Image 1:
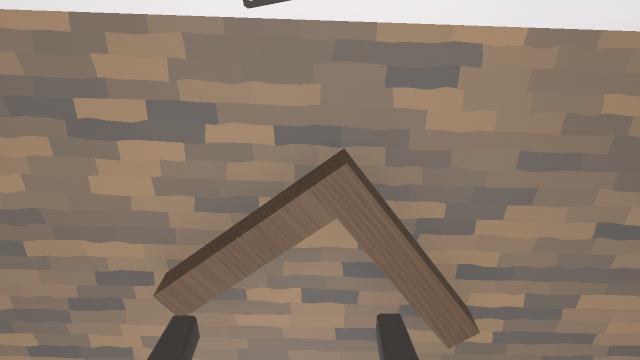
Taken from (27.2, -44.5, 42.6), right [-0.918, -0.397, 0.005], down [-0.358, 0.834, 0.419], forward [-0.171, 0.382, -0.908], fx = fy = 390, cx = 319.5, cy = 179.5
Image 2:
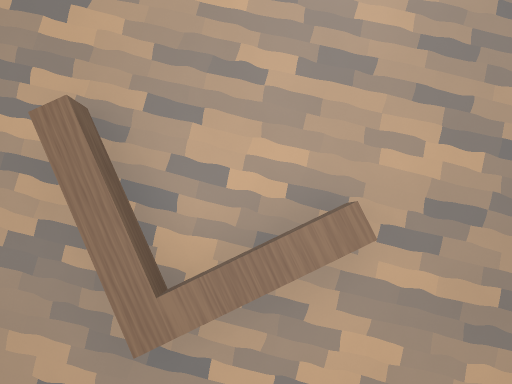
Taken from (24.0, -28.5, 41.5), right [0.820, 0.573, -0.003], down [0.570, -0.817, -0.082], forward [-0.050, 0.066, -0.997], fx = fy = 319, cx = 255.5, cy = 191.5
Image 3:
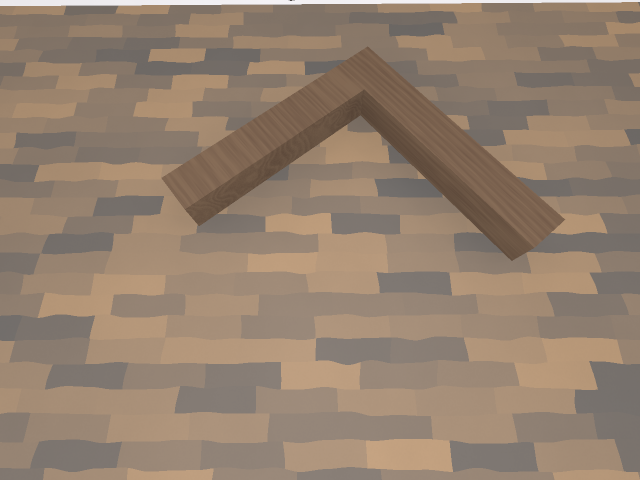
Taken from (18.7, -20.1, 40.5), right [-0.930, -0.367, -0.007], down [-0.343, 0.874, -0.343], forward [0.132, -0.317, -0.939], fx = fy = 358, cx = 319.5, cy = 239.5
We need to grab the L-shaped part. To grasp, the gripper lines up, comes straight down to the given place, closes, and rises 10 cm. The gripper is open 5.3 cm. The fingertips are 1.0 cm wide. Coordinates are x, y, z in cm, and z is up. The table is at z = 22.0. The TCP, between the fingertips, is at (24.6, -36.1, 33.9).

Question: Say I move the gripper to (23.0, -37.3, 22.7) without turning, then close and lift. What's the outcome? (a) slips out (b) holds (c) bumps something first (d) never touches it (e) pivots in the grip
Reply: a
